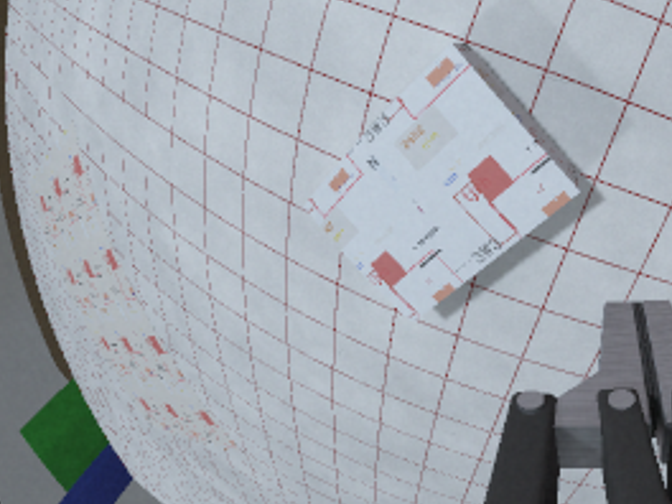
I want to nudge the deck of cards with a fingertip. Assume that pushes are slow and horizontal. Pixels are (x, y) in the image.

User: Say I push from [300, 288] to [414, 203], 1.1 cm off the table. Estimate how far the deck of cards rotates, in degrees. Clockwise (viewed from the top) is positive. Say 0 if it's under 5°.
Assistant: 0
